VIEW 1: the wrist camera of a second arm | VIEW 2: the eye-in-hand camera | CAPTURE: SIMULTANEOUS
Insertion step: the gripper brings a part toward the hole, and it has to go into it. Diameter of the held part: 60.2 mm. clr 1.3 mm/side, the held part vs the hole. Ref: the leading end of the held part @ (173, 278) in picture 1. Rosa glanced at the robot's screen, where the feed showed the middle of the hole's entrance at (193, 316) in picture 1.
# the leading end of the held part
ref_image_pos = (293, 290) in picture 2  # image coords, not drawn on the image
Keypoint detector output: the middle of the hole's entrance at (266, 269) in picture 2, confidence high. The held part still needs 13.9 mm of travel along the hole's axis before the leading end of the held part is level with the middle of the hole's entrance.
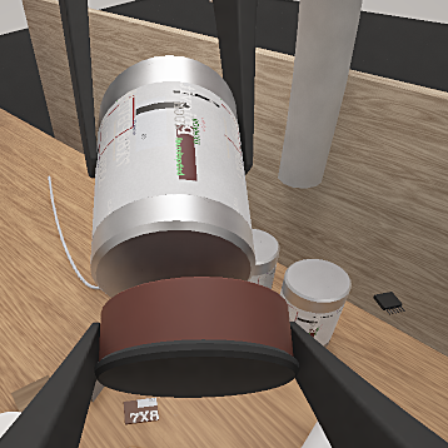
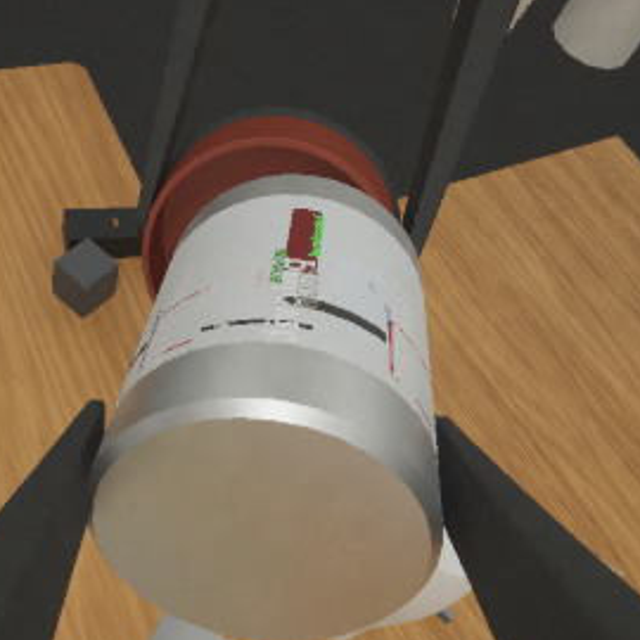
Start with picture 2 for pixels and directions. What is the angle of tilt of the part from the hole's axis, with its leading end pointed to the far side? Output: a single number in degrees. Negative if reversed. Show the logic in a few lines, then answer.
If it were straight, the part would be seen about 26° from end-on
It's seen about 32° from end-on
Its back end leans 32 - 26 = 6° to the far side, so its leading end points to the near side
So: -6
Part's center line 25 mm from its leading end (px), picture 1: (171, 223)
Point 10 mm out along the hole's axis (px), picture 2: (263, 286)
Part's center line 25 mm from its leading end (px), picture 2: (285, 350)
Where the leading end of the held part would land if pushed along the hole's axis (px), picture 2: (297, 265)
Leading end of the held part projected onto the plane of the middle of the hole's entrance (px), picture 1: (173, 313)
